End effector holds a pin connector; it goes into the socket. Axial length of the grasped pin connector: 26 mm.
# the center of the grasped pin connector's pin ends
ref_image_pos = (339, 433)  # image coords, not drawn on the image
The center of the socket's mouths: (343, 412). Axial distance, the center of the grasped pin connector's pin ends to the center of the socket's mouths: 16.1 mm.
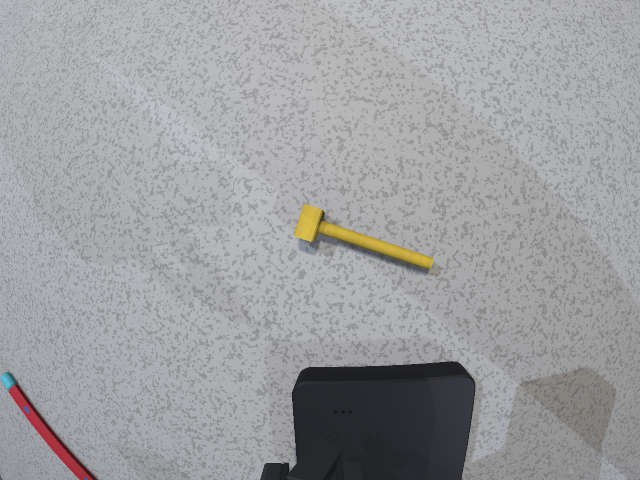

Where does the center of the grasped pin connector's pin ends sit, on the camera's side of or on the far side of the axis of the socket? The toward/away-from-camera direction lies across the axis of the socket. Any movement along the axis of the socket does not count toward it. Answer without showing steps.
Camera's side

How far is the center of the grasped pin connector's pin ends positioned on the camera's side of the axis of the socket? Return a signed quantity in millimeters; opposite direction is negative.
1.7

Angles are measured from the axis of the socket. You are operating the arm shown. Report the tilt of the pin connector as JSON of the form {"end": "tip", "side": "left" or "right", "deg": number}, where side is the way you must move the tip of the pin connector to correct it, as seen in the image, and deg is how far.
{"end": "tip", "side": "left", "deg": 16}

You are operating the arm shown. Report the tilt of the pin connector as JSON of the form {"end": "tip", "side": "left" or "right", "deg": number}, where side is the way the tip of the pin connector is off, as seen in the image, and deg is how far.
{"end": "tip", "side": "right", "deg": 16}

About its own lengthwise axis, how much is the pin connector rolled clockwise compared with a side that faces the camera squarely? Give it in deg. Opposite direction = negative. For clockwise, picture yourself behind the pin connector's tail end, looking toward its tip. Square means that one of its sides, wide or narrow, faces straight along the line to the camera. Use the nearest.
-27

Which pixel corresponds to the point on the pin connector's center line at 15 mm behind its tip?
(320, 460)

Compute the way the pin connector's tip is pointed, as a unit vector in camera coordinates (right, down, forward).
[0.37, -0.02, 0.93]

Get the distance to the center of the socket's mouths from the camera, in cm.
12.2 cm

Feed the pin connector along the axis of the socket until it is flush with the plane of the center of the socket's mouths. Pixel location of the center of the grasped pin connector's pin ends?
(341, 408)
